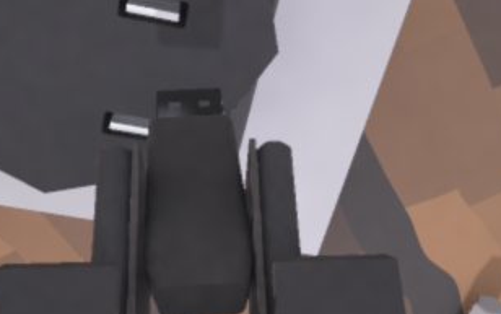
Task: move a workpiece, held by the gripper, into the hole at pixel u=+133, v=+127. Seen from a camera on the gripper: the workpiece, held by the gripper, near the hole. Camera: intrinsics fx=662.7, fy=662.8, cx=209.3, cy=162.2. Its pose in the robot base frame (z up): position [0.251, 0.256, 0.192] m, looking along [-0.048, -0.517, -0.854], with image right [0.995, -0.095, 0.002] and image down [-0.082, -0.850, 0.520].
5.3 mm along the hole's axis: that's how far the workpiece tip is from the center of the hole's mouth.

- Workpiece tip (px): (189, 99)
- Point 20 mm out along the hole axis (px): (123, 181)
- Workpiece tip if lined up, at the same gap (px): (131, 140)
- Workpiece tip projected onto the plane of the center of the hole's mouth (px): (189, 87)
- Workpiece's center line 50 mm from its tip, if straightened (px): (178, 275)

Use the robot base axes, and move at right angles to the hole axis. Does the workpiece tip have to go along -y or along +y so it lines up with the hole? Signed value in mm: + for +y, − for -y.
-7.8

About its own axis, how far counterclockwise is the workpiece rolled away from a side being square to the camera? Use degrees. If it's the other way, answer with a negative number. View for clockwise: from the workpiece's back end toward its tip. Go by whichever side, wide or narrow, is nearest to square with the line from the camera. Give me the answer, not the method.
-1

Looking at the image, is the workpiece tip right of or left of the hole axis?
Right

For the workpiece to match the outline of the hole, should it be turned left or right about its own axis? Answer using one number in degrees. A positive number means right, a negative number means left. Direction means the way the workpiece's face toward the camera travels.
13

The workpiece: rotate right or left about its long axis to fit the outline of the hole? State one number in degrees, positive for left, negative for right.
-13

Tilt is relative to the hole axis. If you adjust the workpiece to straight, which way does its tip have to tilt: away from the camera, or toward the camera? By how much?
Away from the camera, 4 degrees

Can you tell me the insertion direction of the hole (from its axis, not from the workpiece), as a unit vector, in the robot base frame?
[0.00, 0.00, -1.00]

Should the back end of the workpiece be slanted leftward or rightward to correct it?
It should be slanted leftward.

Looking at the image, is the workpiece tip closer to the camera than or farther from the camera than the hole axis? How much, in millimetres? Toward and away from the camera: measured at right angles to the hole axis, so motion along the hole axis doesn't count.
Closer, 10.6 mm

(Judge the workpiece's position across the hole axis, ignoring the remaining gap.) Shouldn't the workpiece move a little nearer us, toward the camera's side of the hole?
No

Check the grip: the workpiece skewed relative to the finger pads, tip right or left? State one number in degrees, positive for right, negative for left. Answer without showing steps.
-2

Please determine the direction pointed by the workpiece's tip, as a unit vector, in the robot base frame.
[-0.05, 0.08, -1.00]
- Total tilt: 6 deg
